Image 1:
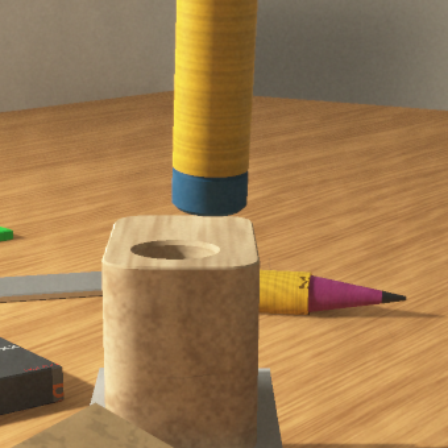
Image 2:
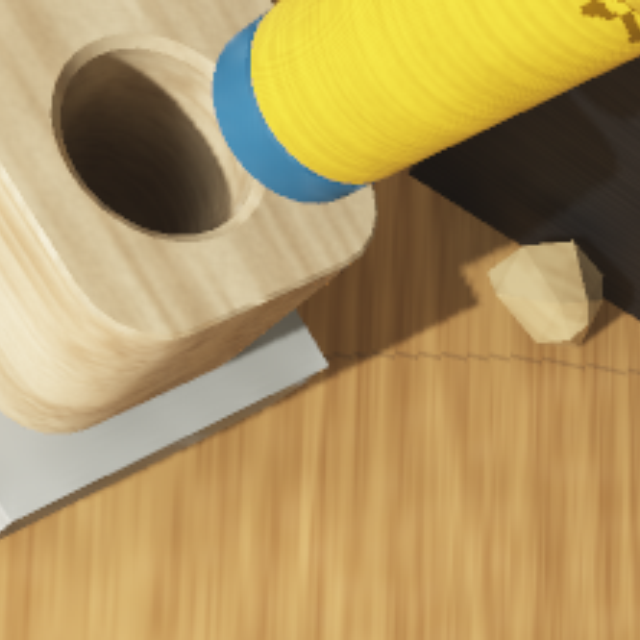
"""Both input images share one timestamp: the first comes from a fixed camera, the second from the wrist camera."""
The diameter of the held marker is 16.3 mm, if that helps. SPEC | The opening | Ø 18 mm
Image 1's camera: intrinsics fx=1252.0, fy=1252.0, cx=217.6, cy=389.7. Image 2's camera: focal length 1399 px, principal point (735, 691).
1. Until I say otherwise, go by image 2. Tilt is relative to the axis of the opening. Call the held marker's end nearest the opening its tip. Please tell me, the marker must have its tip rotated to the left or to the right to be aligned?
To the right.
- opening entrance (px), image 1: (175, 249)
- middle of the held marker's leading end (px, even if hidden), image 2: (293, 116)
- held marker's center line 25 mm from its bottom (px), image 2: (433, 32)
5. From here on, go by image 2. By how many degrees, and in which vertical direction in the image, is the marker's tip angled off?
5° up
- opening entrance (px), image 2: (164, 138)
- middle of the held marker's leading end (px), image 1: (209, 206)
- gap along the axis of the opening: 10.5 mm
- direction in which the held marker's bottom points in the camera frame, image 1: [-0.04, 0.89, 0.45]
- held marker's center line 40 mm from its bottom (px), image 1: (216, 16)
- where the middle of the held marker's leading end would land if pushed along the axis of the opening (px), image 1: (208, 253)
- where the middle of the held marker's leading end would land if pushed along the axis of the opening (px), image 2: (255, 158)
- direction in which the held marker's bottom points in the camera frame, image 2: [-0.68, -0.03, 0.73]
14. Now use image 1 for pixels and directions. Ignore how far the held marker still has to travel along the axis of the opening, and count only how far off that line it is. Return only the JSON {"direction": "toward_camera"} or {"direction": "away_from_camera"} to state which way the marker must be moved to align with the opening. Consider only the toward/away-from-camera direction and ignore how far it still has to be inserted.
{"direction": "away_from_camera"}
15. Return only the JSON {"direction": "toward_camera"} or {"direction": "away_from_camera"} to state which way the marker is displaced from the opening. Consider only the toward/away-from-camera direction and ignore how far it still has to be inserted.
{"direction": "toward_camera"}
